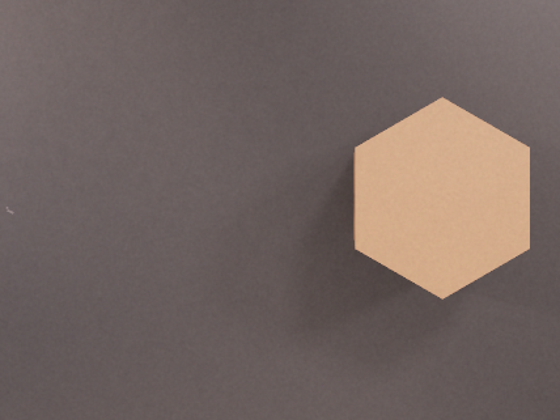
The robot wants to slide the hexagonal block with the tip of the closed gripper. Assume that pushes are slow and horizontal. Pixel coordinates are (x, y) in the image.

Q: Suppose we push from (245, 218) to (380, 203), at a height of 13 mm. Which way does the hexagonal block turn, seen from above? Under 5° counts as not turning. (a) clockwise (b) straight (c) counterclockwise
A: b
